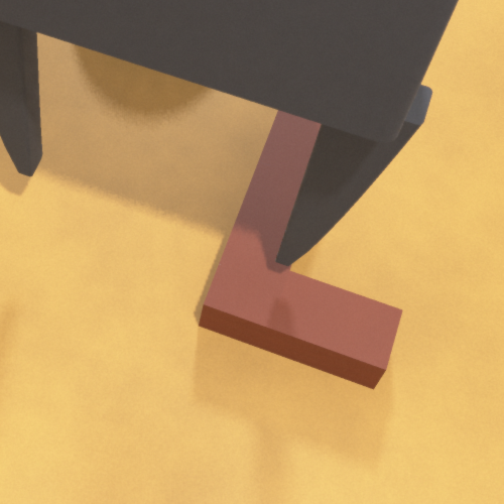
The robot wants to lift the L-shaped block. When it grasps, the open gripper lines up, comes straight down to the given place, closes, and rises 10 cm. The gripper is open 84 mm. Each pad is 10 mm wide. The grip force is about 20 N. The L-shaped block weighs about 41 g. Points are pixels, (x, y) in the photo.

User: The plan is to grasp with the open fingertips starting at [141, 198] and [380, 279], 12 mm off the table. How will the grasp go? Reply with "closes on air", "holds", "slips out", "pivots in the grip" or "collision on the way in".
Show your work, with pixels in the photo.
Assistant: Way in: clear.
The fingers overlap it by 4 mm from their tips.
Width at the pads: 21 mm
Once gripped, the pads press on it head-on.
Weight: about 41 g
Center of mass: [289, 252], 9 mm horizontally from the middle of where it's gripped
The pads can hold that.
Answer: holds
